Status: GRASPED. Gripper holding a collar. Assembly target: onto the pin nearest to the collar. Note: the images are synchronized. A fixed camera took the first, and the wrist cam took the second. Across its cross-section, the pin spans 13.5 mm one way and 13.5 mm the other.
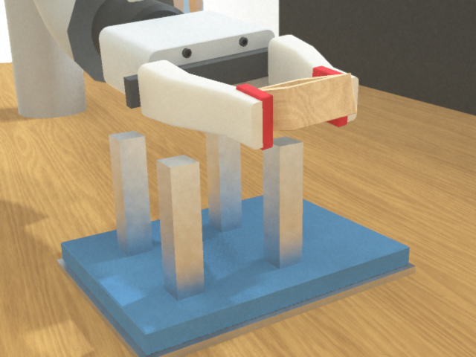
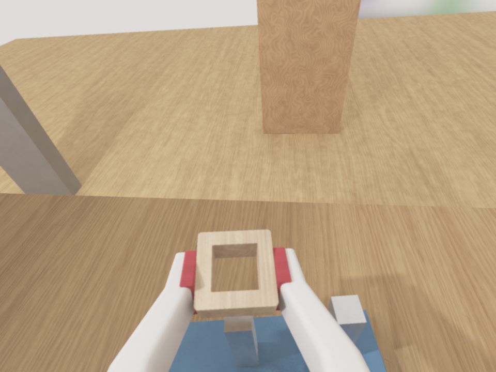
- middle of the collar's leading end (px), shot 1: (300, 121)
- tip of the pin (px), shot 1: (282, 141)
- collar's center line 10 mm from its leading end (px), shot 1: (297, 99)
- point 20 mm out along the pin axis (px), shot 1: (282, 98)
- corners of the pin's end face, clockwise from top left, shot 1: (262, 140), (285, 136), (303, 142), (279, 146)
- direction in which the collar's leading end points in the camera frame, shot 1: [0.19, 0.96, 0.19]
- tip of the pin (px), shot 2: (237, 316)
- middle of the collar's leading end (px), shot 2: (236, 278)
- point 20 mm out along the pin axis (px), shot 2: (233, 299)
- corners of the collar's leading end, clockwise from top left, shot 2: (202, 246), (268, 243), (275, 314), (199, 318)
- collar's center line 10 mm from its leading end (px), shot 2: (235, 271)
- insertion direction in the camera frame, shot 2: [0.08, 0.72, 0.69]
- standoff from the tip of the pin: 12.0 mm
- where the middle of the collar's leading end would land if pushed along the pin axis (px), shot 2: (238, 289)
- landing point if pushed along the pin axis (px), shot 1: (300, 148)

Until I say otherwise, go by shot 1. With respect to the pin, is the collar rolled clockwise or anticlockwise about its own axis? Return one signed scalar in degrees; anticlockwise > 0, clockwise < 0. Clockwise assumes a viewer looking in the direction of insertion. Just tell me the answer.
0

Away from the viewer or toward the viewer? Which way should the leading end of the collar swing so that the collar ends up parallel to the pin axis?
away

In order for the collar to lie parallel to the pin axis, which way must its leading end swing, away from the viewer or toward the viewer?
away

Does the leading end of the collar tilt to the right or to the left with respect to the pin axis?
right

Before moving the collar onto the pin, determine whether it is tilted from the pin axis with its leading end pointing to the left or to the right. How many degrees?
10° right

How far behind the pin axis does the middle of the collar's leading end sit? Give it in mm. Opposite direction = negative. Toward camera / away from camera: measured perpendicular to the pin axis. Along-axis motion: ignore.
-12.0

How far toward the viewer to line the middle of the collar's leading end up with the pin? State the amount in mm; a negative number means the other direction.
-12.0

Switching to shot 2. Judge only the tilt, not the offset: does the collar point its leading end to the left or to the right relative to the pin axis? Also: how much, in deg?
2° left
